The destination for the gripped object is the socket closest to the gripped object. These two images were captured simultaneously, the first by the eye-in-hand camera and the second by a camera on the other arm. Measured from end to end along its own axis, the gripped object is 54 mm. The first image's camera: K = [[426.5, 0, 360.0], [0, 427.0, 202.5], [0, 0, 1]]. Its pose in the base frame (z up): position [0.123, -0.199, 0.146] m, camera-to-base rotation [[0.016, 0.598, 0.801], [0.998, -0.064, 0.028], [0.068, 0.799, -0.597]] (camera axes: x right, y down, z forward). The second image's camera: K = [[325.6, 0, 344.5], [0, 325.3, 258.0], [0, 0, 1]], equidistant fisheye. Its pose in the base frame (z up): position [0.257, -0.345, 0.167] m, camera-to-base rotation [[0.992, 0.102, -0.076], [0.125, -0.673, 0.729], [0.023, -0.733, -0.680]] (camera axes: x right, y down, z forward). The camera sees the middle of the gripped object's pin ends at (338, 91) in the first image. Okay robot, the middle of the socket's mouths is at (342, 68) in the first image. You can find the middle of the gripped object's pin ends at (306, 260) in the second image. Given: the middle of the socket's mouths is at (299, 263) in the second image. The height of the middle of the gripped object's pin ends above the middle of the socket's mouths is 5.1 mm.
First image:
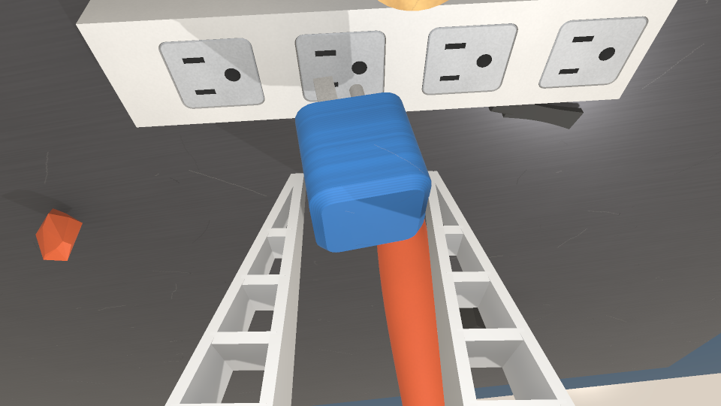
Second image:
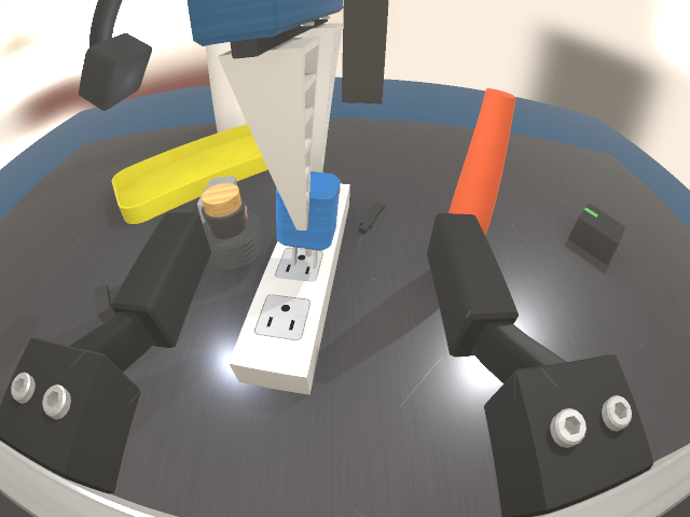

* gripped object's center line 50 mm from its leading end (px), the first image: (369, 211)
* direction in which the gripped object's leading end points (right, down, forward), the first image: [-0.20, -0.81, 0.55]
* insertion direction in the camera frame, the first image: [-0.07, -0.80, 0.60]
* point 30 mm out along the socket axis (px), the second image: (296, 226)
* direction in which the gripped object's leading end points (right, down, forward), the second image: [-0.09, 0.81, 0.58]
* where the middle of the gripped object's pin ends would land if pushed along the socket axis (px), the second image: (307, 266)
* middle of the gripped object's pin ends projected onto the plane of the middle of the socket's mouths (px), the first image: (338, 81)

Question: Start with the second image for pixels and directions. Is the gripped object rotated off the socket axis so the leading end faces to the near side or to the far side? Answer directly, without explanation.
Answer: near side

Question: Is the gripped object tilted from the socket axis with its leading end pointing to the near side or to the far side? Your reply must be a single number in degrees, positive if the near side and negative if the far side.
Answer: 6

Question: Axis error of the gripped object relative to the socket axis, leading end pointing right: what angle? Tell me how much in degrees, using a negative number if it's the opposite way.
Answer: -5

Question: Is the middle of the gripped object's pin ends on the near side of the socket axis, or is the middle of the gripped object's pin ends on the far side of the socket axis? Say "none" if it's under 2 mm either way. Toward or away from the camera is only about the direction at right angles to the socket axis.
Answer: near side

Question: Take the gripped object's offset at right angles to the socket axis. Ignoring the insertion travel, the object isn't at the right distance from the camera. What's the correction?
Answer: Move it farther from the camera.

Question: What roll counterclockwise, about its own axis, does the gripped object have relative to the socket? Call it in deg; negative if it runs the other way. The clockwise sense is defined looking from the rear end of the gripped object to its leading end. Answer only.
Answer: 0

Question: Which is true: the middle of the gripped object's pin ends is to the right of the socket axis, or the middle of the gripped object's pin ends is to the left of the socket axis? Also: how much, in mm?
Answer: right, 4.5 mm

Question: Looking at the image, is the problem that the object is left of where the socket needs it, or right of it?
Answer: It's right of it.
